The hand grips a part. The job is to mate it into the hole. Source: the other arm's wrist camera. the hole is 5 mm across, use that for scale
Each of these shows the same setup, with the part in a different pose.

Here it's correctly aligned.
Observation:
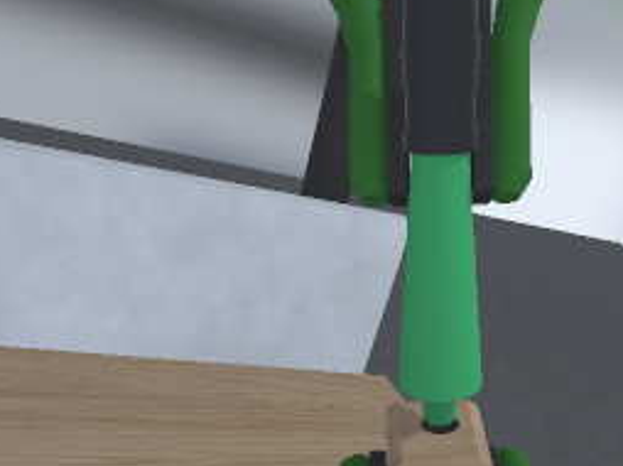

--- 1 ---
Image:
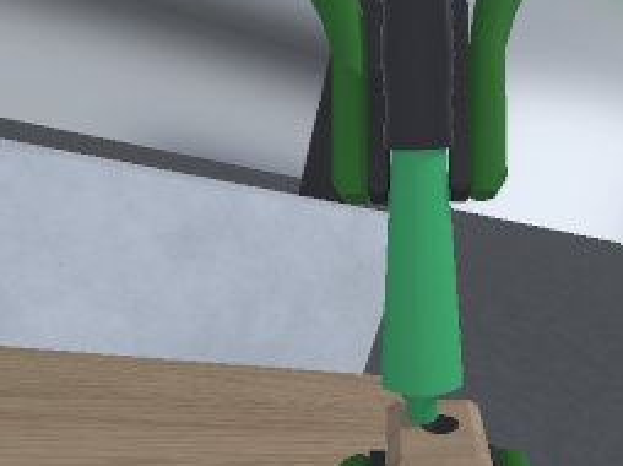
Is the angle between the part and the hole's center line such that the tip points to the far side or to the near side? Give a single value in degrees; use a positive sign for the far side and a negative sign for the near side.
-6
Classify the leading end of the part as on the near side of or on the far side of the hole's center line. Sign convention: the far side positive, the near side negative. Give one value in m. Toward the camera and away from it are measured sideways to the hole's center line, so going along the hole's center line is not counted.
+0.0009
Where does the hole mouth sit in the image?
[439, 424]
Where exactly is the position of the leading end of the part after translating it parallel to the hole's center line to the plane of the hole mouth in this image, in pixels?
[422, 420]

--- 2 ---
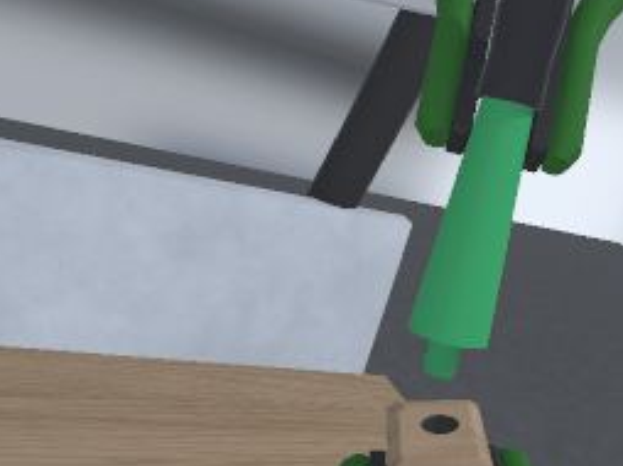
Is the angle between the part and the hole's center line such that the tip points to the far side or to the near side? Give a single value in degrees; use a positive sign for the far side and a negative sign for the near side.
-11
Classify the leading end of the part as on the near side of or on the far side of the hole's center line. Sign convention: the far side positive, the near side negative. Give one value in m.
+0.0042
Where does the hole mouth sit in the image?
[439, 424]
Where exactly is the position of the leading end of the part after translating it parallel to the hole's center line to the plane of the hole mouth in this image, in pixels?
[437, 409]

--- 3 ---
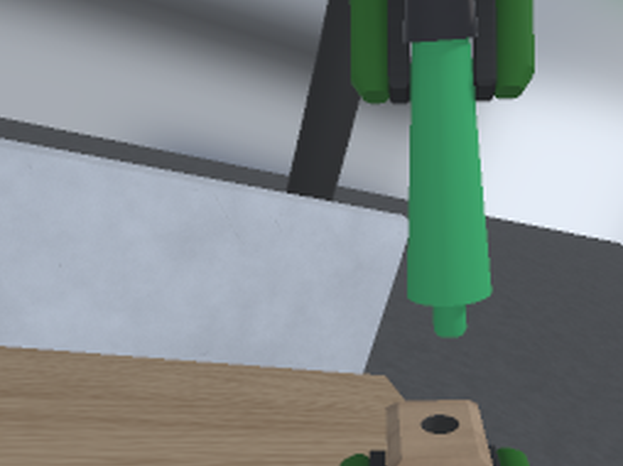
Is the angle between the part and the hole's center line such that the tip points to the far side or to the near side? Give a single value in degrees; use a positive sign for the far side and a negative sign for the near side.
-3
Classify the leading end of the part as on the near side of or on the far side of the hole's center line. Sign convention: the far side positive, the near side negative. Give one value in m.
+0.0041
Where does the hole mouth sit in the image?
[439, 424]
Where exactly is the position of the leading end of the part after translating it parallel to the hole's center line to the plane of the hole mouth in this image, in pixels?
[449, 409]

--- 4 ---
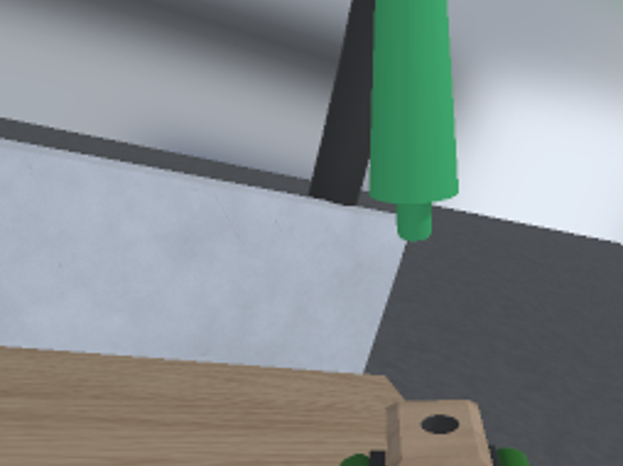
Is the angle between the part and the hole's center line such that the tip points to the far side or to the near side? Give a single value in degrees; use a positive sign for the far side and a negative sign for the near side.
0
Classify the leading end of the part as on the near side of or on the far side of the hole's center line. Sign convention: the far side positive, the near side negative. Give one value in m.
+0.0041
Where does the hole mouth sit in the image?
[439, 424]
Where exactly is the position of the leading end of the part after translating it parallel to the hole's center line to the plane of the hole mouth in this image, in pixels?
[416, 409]

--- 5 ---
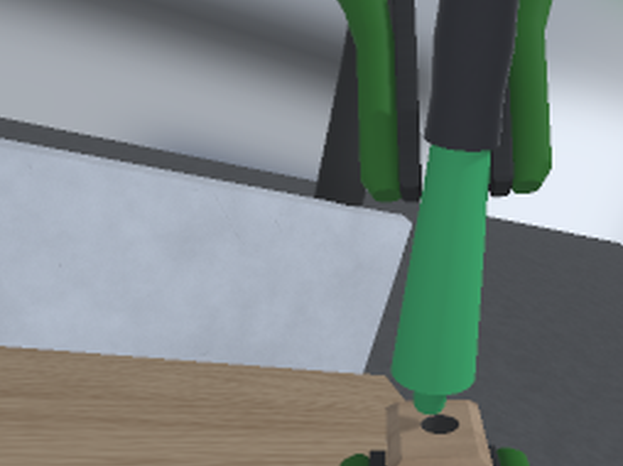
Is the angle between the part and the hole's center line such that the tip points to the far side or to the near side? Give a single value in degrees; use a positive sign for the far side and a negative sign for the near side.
+5
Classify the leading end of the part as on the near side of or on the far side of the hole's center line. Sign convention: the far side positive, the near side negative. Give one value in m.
+0.0001
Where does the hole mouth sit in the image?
[439, 424]
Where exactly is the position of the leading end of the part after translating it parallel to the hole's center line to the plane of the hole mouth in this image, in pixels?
[428, 423]

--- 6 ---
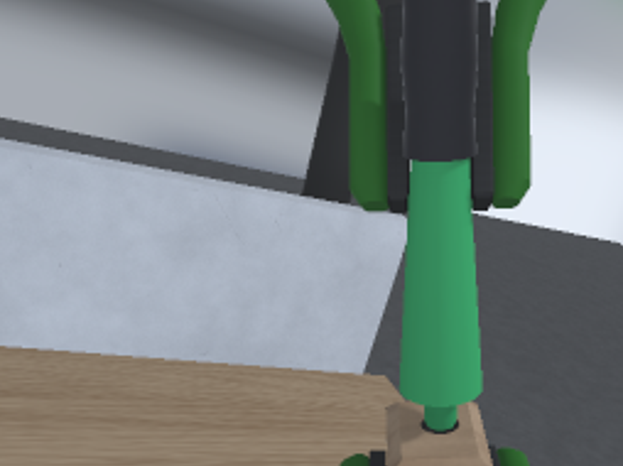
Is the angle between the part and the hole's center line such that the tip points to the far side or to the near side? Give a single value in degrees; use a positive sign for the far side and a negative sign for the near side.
0
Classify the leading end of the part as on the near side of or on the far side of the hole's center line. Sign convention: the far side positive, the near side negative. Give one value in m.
-0.0001
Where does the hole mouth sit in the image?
[439, 424]
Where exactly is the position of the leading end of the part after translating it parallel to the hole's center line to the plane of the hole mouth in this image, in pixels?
[440, 424]

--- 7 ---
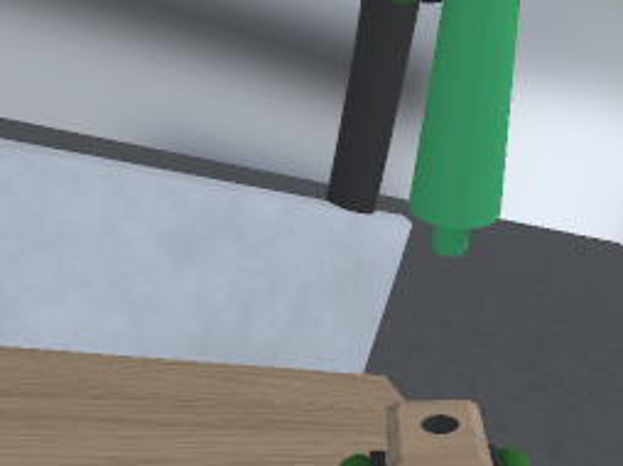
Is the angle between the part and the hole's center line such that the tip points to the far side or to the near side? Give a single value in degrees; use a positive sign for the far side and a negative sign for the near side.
+10
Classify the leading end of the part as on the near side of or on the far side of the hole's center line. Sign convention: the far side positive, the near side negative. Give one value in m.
+0.0016
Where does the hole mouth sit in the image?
[439, 424]
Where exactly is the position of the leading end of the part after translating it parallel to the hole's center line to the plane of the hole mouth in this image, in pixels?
[447, 418]
